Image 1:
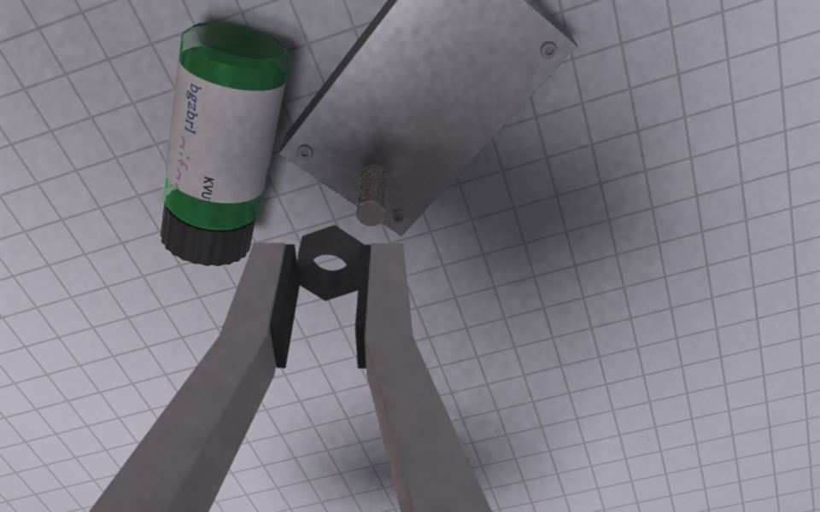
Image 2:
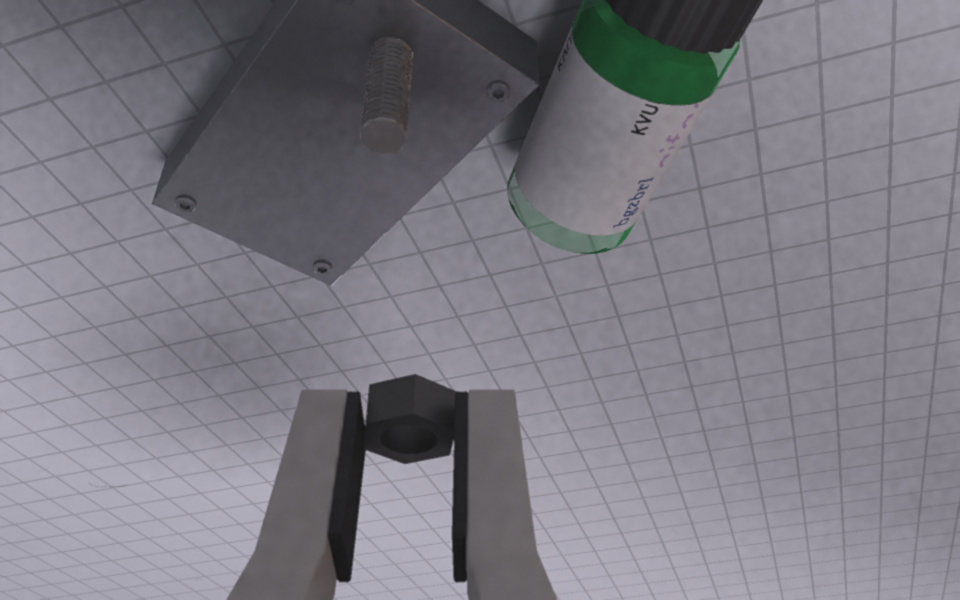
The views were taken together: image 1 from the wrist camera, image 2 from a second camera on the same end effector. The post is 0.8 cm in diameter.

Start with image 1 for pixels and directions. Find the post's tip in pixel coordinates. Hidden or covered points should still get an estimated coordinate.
(370,214)
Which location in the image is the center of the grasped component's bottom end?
(331,254)
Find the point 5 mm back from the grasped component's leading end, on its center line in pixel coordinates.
(329,267)
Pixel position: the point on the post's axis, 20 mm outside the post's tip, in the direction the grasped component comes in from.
(366,255)
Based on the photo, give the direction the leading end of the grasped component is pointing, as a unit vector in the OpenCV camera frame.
[0.00, -0.54, 0.84]
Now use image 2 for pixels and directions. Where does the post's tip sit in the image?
(383,137)
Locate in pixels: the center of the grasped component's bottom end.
(411,399)
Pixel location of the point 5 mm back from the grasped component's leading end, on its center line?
(409,429)
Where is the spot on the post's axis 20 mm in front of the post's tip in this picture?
(374,225)
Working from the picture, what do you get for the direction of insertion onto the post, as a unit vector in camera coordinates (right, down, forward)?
[0.00, -0.78, 0.63]
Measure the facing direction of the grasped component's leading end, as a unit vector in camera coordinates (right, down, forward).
[0.00, -0.78, 0.62]
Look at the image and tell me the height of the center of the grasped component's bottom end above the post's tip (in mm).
42.1
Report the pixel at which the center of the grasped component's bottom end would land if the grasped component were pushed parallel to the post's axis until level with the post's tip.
(422,199)
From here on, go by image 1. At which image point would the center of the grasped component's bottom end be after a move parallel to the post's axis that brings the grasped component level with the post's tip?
(346,165)
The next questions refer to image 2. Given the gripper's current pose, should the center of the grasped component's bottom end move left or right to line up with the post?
left
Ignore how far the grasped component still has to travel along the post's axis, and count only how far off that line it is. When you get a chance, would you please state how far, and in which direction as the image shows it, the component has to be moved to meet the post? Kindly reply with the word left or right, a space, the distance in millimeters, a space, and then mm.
left 7.5 mm
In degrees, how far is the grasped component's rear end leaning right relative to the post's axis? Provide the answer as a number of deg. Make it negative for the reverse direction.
0
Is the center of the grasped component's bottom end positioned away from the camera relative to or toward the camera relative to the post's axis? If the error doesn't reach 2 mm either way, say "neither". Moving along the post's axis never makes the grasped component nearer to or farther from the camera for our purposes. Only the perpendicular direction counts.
away
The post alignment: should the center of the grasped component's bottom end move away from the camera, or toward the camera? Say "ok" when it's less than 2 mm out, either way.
toward
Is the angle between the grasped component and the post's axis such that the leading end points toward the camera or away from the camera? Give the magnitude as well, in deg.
0 degrees
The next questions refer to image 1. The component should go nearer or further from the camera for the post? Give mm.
Further, 13.4 mm.
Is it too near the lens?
Yes
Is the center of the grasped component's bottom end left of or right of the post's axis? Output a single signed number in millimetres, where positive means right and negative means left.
-7.9
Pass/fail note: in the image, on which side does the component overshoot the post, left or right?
Left
